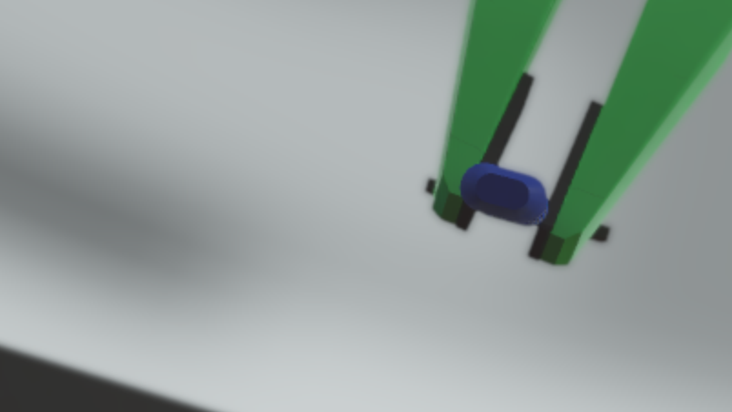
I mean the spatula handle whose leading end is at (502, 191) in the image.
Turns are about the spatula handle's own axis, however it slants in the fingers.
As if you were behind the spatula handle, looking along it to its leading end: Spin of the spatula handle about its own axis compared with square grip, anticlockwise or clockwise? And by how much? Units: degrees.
7° clockwise
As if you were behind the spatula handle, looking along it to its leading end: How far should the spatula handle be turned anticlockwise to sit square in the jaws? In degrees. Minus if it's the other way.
7
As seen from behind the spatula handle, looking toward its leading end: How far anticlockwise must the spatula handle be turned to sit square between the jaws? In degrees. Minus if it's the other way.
7
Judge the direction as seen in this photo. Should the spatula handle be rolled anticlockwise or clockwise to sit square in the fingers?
clockwise
